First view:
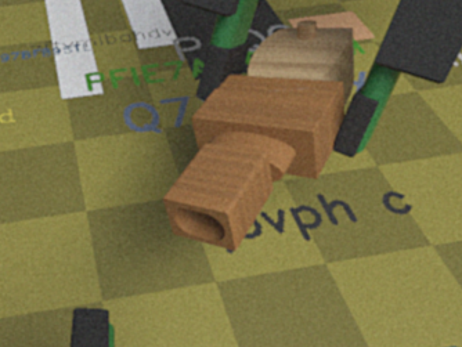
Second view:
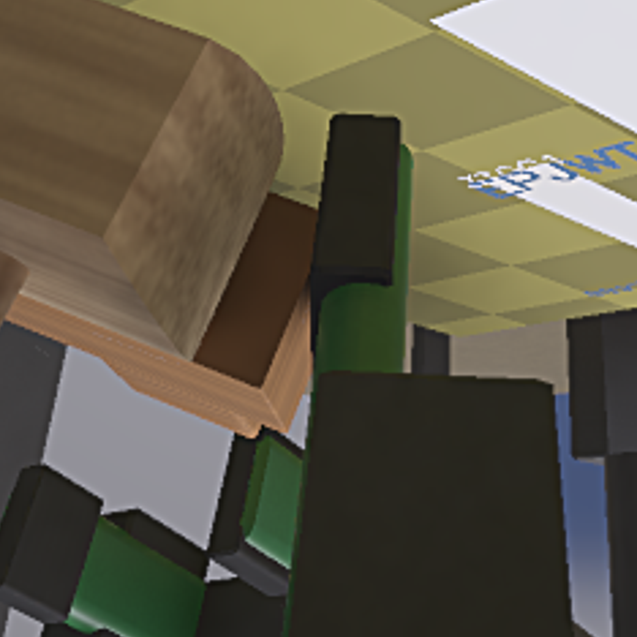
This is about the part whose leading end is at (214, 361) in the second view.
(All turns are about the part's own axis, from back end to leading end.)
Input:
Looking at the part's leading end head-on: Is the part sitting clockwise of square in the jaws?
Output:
no
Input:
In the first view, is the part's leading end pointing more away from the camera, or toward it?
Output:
toward
